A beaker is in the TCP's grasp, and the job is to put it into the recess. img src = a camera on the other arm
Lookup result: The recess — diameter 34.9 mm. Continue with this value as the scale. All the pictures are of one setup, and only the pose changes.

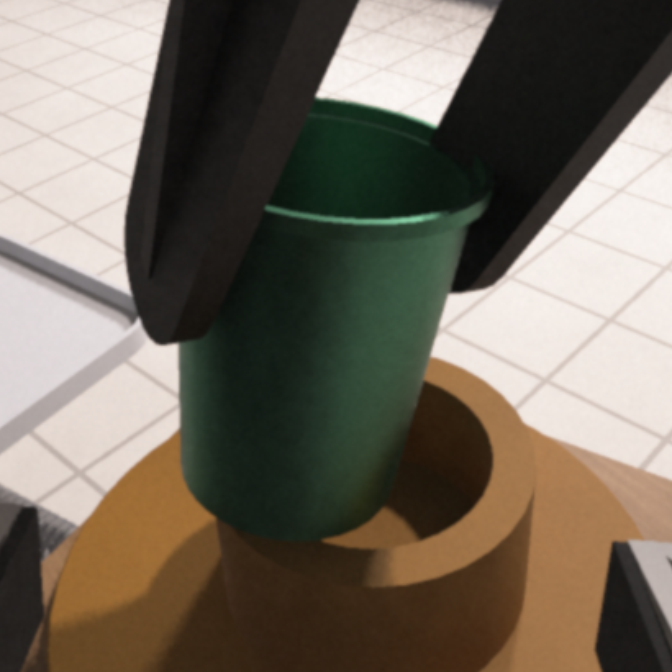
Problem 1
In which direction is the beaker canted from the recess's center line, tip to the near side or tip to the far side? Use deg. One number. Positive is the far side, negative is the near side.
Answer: -6
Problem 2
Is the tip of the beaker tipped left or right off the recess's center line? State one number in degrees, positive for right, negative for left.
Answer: -10
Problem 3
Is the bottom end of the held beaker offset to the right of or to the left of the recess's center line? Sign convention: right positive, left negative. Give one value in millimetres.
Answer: -11.8
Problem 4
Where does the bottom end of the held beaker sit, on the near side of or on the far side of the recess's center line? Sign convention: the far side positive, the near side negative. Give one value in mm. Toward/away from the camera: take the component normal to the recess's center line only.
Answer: -5.1

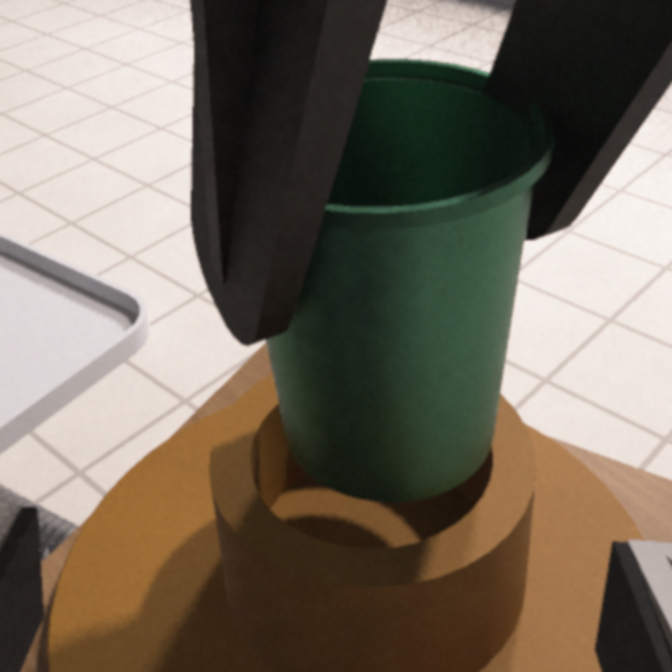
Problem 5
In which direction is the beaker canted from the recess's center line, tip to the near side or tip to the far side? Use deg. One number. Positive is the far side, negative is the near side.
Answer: 0
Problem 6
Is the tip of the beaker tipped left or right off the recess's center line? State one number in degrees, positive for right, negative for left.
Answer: 0
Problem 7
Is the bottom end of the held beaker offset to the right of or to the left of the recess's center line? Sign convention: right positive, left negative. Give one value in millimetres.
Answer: 2.7
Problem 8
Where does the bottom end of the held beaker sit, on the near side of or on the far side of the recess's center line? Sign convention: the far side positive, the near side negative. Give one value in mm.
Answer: -0.1

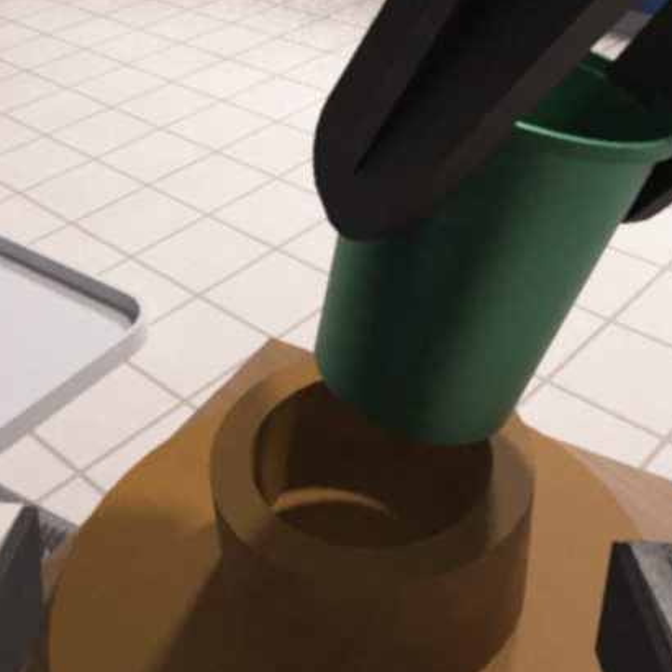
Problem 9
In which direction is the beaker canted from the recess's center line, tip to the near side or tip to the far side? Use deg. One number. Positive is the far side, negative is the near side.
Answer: -3
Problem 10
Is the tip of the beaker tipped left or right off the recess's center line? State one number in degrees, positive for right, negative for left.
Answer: -17
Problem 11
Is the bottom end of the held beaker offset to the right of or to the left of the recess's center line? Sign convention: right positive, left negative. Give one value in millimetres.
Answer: 6.3
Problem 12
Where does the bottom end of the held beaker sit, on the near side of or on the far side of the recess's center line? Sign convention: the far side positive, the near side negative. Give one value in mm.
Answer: 4.8

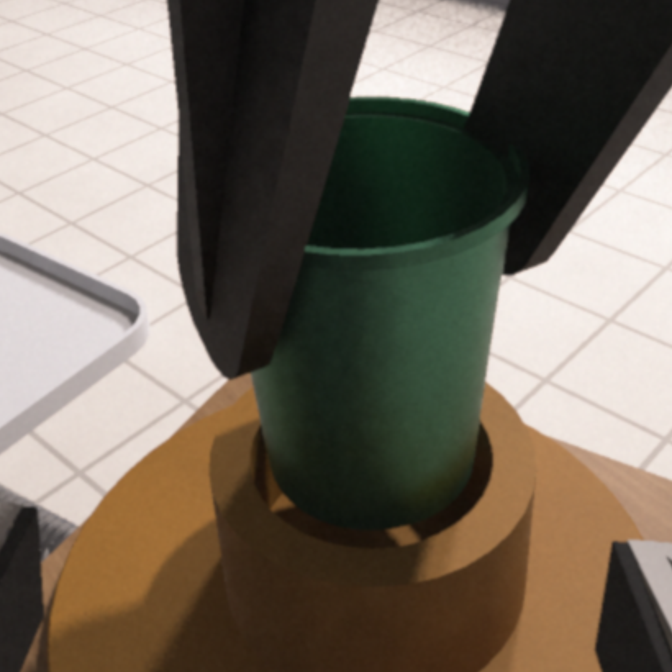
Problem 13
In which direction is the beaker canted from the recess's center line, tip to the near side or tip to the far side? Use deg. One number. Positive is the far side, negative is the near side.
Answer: 0
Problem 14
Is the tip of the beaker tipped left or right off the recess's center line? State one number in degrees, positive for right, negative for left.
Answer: 0
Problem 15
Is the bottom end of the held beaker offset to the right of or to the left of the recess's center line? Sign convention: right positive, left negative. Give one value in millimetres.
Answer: 0.0
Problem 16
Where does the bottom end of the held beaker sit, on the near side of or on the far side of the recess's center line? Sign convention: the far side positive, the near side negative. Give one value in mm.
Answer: 0.0

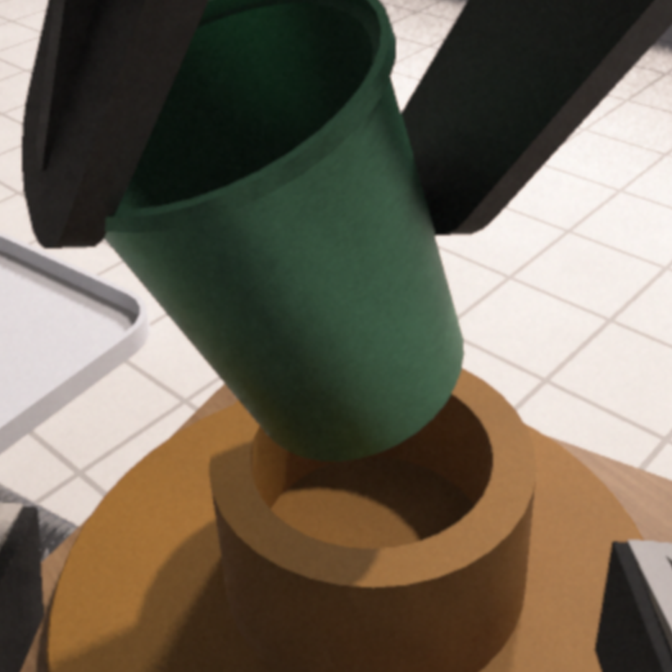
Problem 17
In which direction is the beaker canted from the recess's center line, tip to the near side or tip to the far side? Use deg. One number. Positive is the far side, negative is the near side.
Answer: 10
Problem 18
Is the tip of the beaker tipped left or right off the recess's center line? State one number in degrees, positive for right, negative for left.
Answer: 17
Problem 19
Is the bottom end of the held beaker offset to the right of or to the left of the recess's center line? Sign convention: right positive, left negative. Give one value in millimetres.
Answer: -1.7
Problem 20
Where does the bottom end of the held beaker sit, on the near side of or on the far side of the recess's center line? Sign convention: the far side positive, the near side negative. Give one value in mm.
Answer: -3.3

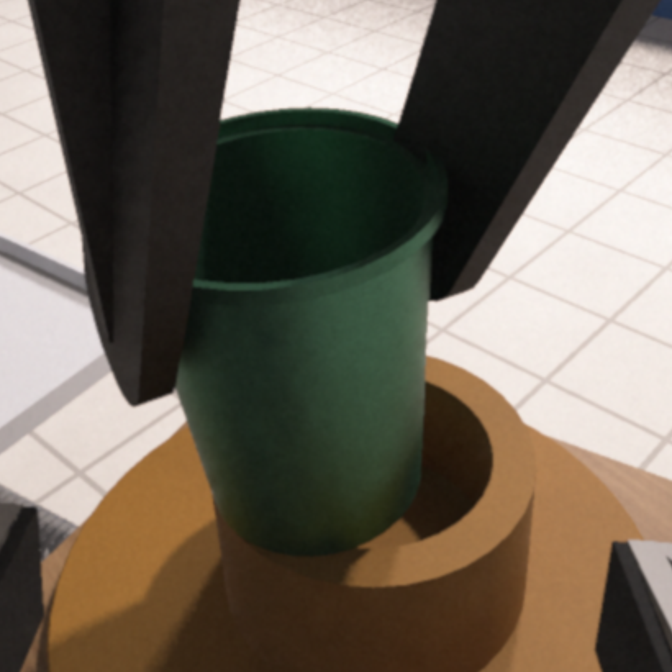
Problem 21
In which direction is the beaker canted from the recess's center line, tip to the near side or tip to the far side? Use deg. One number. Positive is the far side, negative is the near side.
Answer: 2
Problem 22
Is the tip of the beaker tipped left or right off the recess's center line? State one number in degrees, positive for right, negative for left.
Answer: 3
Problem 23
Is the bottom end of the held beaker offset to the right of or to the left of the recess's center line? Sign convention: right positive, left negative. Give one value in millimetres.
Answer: -7.9
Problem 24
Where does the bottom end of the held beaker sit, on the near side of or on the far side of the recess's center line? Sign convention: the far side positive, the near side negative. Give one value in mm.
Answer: -4.2
